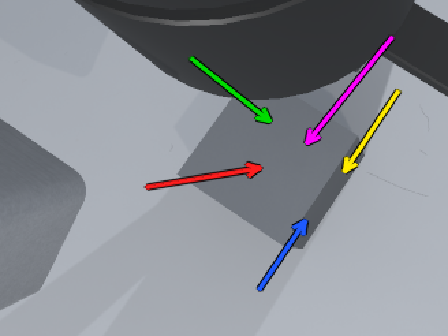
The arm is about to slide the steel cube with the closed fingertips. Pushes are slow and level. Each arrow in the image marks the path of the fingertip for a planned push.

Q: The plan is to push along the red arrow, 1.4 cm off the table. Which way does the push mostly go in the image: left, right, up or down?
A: right

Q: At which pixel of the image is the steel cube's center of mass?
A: [279, 163]

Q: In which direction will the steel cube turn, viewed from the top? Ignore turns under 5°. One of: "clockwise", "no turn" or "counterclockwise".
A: no turn
